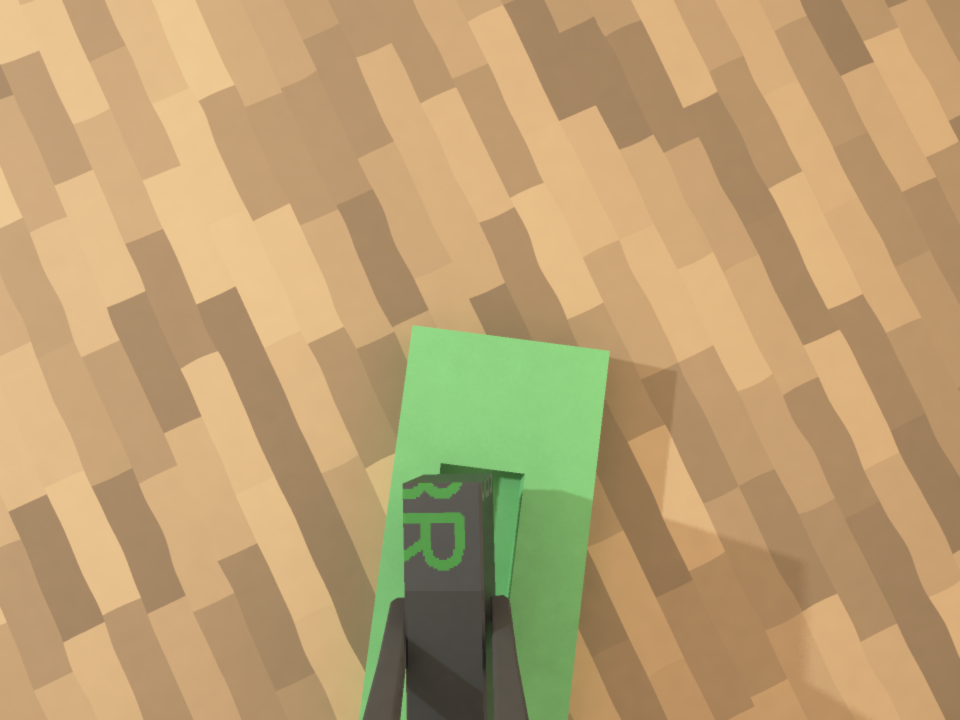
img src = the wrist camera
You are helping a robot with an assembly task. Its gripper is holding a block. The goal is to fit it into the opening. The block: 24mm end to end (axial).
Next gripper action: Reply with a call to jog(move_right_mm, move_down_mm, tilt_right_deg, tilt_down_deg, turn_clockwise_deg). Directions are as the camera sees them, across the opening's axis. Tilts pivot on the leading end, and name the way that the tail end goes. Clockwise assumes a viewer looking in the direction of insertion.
jog(1.5, 1.1, 7, -1, 9)

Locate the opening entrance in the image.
(467, 587)

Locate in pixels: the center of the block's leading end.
(460, 588)

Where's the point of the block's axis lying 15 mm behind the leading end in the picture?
(451, 604)

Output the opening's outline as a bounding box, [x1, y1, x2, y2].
[409, 463, 524, 714]

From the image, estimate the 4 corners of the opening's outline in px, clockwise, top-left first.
(440, 463), (524, 473), (495, 714), (409, 703)

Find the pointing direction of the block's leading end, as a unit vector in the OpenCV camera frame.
[0.10, 0.07, 0.99]

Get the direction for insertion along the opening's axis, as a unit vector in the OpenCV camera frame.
[-0.03, 0.09, 1.00]

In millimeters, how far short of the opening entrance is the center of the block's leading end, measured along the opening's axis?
Can't tell exactly when looking along the axis: about 1 to 21 mm. A look from the side would help.

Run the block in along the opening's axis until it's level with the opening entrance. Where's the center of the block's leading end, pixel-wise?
(460, 582)

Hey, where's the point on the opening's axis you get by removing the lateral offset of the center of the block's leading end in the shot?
(468, 593)
